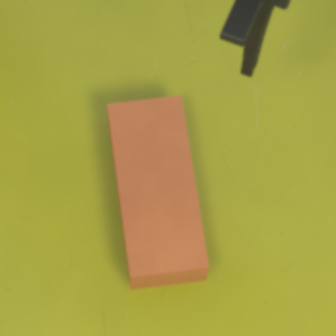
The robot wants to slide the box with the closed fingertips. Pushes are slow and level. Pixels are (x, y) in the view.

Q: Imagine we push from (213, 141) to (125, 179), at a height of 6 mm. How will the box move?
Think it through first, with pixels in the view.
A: In the view, it goes mostly left.
The center of mass is at (156, 191). Projected to the push's height, it's at (155, 195).
The push's line passes above the center of mass.
Pushing left, above the center of mass, turns it counterclockwise.
Answer: It slides, and turns counterclockwise by about 35° (seen from above).
